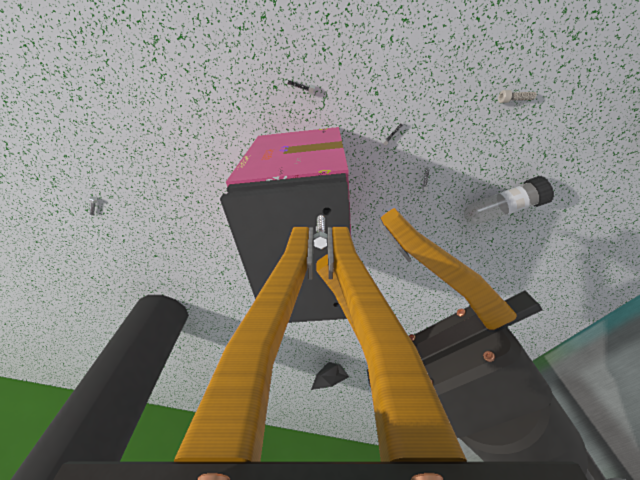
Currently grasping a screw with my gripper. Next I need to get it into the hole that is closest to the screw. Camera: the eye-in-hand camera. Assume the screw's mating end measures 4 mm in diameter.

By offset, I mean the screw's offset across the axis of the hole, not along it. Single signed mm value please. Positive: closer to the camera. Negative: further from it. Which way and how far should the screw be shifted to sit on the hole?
-2.7
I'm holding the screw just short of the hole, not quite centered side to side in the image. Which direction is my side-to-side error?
Leftward.
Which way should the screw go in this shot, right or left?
It should go right.
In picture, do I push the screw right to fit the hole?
Yes
